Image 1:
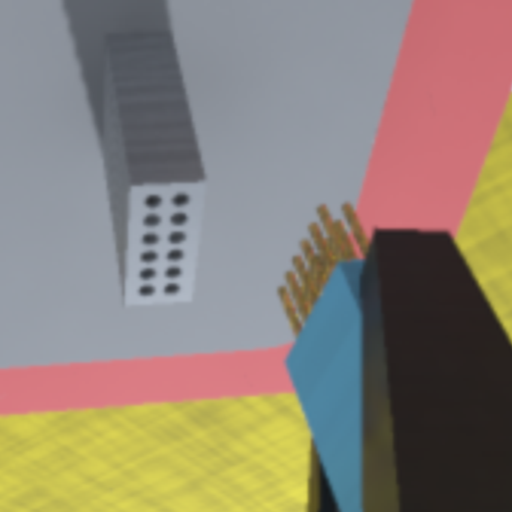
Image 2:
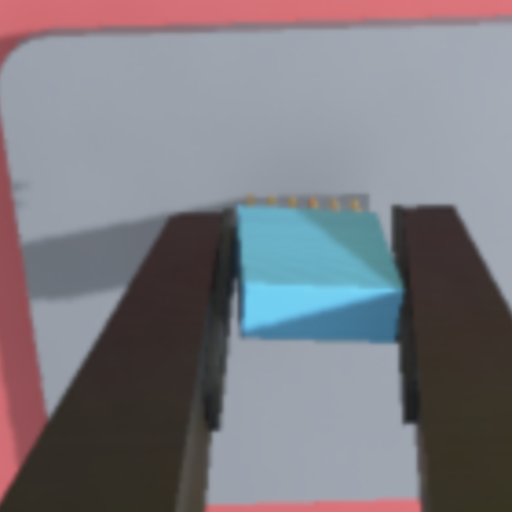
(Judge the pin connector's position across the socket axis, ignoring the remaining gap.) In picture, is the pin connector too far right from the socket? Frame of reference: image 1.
Yes
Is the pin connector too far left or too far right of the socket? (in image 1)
right
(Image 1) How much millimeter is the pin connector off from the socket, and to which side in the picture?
13.8 mm to the right
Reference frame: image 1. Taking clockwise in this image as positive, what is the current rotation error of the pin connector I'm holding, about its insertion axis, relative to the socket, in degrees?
+7.4°
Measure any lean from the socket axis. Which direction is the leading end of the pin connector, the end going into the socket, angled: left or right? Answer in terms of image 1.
left
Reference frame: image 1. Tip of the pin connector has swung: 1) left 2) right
1
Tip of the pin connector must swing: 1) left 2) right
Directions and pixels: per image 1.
2
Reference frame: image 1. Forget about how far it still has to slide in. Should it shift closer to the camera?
Yes
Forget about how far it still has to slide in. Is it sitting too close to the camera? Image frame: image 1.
No
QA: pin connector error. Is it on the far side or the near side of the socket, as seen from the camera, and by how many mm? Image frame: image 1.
Far side, 3.8 mm
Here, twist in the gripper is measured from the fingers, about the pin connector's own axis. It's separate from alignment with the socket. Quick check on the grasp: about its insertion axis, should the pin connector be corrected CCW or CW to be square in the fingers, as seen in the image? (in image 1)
CCW
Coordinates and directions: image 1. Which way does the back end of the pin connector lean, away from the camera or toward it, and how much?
Away from the camera, 7.8 degrees.
